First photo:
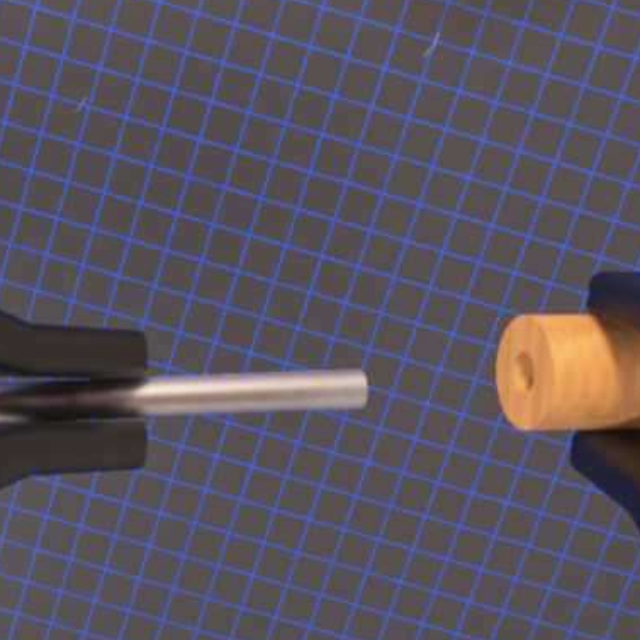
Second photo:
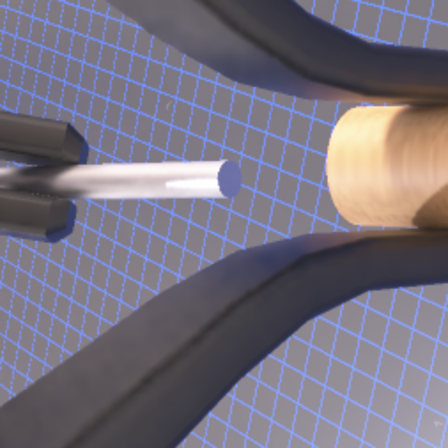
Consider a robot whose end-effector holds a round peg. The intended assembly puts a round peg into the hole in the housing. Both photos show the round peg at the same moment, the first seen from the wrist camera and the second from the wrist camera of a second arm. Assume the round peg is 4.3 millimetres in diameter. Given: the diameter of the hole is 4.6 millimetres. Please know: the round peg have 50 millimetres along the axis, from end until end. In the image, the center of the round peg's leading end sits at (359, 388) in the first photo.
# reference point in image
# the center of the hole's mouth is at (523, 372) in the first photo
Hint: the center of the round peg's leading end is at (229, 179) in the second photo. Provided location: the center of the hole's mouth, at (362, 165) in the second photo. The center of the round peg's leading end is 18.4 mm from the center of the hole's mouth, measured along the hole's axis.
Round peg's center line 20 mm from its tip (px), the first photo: (178, 395)
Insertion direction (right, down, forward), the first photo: [0.99, -0.01, 0.13]
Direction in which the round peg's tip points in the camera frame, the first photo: [0.99, -0.04, 0.12]
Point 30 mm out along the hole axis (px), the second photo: (154, 164)
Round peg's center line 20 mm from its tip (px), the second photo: (103, 181)
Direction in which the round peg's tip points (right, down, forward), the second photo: [0.84, -0.02, -0.53]
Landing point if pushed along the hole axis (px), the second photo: (362, 181)
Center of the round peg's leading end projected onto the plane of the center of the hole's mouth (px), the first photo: (521, 386)
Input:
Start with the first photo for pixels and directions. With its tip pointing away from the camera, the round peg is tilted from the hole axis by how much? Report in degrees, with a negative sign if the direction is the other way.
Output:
0
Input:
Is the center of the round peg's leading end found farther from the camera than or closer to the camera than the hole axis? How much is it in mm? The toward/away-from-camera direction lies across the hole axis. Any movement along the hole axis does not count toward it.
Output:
0.5 mm farther
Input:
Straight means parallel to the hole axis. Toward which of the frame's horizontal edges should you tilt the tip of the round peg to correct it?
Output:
Toward the bottom edge
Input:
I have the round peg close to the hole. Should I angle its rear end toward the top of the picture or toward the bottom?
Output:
Top
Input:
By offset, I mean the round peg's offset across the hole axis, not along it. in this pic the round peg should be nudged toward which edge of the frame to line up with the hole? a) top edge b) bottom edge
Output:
a
